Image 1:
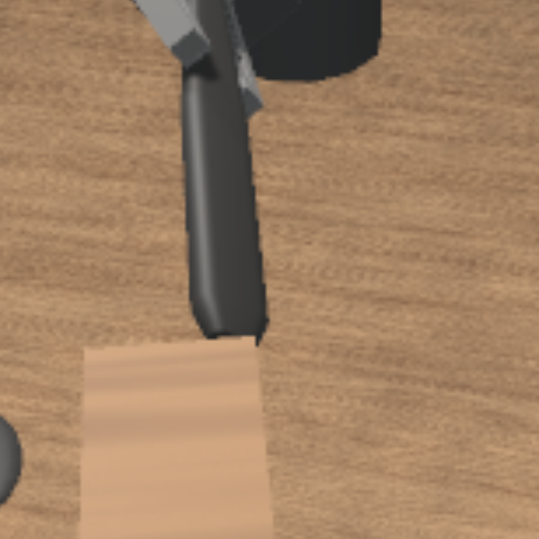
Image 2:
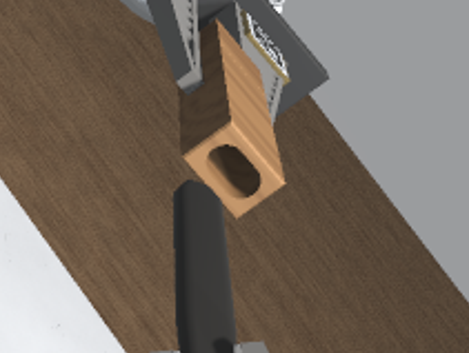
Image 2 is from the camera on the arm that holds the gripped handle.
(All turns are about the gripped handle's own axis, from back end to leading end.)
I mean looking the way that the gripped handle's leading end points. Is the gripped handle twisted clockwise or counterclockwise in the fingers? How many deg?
26.1° clockwise
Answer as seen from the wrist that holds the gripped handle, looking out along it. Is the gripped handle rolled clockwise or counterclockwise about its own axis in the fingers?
clockwise
